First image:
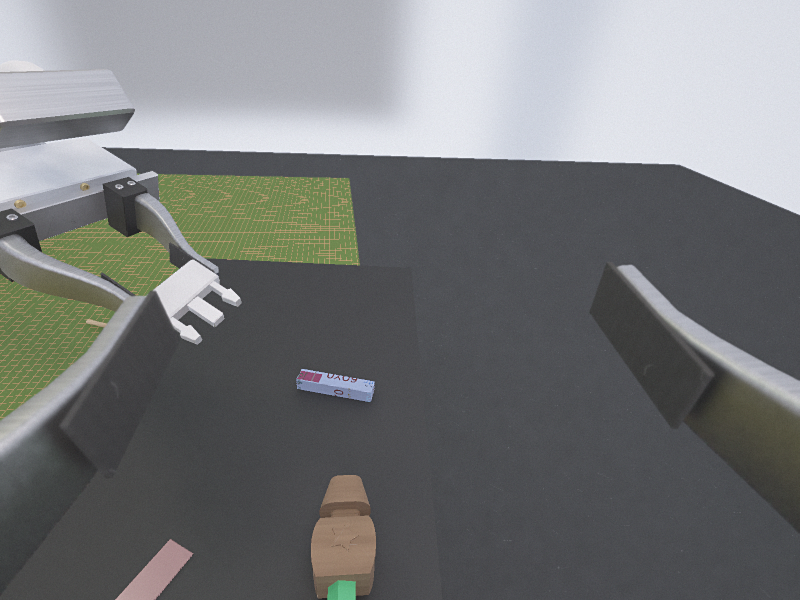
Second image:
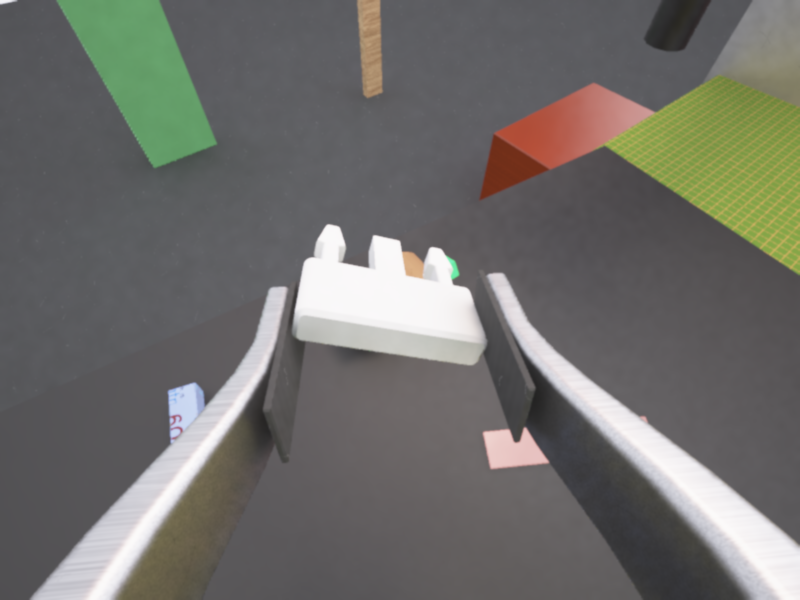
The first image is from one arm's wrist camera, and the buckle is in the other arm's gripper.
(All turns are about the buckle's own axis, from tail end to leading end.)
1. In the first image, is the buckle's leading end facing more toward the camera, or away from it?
Toward
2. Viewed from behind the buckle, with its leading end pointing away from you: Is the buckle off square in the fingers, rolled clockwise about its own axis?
Yes
